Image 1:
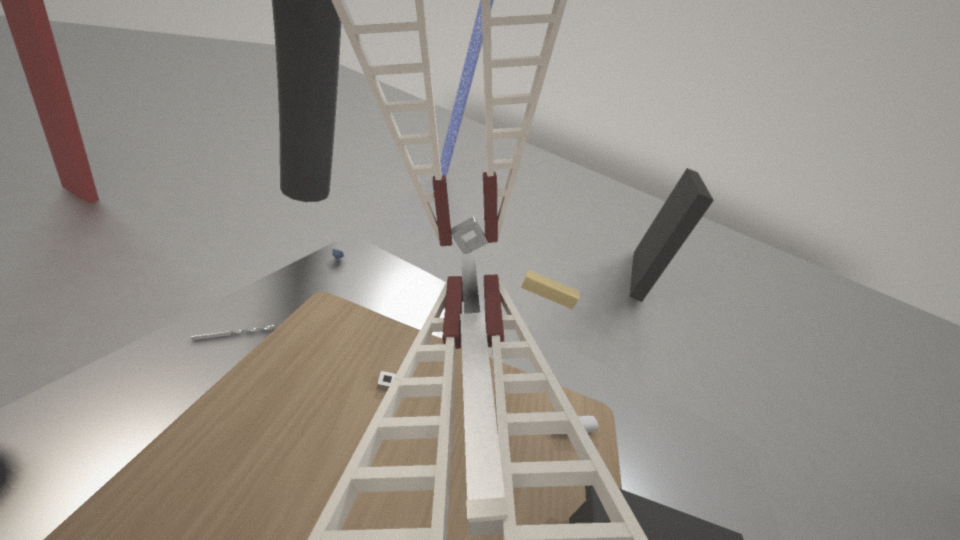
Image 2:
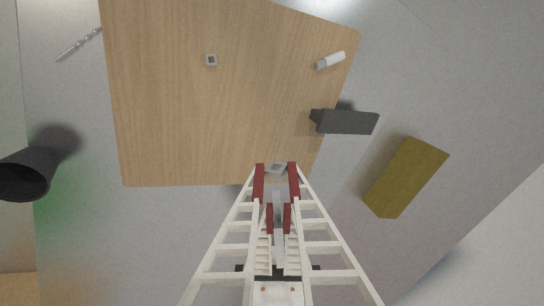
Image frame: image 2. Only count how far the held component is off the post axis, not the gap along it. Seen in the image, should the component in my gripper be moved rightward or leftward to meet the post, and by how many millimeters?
Leftward, 1.8 mm
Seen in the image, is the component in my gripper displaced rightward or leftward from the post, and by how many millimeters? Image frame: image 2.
Rightward, 1.8 mm
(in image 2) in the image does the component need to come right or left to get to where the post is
left
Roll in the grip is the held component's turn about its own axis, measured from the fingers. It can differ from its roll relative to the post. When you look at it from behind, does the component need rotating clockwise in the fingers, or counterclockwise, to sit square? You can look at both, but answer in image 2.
counterclockwise
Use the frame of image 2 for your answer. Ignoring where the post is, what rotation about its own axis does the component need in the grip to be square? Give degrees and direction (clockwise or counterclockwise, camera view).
25° counterclockwise
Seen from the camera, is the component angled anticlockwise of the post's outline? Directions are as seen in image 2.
No
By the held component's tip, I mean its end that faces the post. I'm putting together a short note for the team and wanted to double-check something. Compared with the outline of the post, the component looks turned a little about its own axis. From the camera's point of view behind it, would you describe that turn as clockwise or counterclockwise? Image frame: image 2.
Clockwise
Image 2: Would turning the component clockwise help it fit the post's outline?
No.
